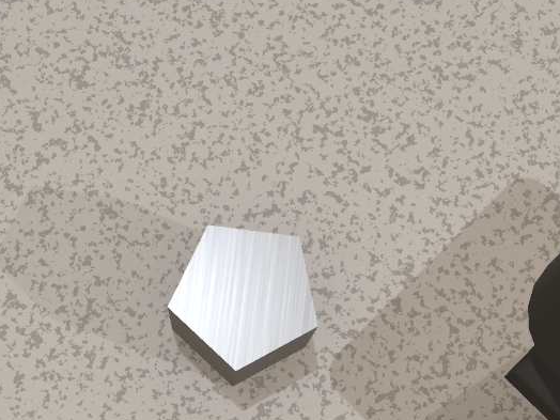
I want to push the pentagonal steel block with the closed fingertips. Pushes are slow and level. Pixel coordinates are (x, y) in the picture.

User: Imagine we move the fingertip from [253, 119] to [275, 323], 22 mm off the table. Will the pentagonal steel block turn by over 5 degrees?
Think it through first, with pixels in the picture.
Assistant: In the picture, it goes mostly down.
The center of mass is at [243, 305].
The push's line passes right of the center of mass.
Pushing down, right of the center of mass, turns it clockwise.
Answer: Yes
